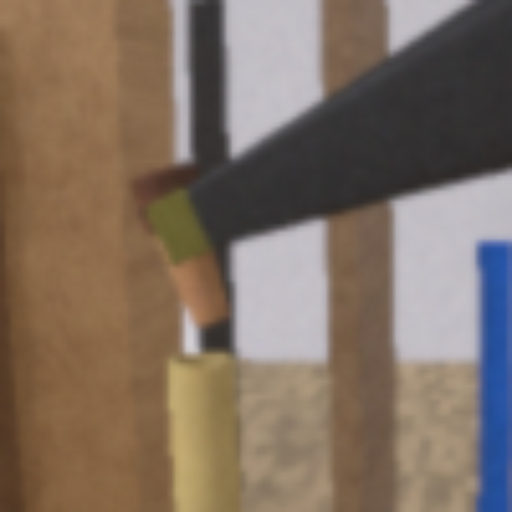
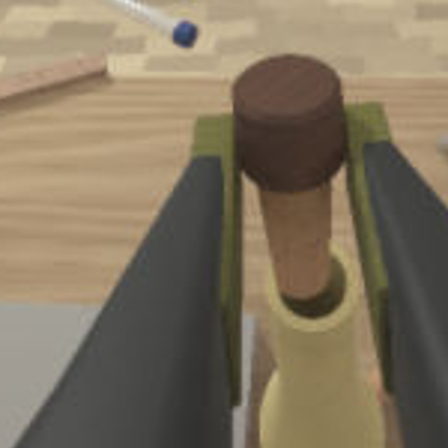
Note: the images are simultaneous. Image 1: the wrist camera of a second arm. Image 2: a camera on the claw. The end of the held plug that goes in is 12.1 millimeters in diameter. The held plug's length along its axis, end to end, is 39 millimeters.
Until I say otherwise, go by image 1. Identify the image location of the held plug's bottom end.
[211, 320]
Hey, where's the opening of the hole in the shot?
[201, 359]
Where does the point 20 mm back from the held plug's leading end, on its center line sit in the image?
[185, 243]
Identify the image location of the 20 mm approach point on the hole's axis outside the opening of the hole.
[197, 280]
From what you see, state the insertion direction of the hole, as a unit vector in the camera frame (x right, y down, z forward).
[0.03, 0.99, 0.12]
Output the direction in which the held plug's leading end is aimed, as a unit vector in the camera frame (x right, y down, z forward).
[0.31, 0.95, 0.10]
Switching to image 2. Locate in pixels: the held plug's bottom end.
[302, 274]
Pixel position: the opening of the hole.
[311, 281]
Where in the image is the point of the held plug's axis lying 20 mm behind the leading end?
[294, 182]
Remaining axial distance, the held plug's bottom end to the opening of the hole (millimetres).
10 mm
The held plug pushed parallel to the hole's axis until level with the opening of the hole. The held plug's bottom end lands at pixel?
[304, 301]
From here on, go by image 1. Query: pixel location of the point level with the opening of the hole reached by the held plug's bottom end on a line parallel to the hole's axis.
[213, 361]
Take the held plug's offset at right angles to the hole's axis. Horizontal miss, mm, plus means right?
3 mm
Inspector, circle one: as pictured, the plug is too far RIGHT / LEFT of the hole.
Right
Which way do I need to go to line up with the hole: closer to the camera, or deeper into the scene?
Deeper into the scene.
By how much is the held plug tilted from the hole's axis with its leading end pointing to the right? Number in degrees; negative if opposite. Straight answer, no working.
+16
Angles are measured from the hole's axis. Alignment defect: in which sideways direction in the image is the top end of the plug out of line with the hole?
Left
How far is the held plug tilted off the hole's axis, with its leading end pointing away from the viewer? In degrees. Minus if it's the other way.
-3
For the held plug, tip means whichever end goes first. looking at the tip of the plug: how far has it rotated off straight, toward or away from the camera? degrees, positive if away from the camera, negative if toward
-3°
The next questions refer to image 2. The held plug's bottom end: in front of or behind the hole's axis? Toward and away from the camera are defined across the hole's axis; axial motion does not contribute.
In front
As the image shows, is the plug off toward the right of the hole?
No
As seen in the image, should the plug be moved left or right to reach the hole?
Right
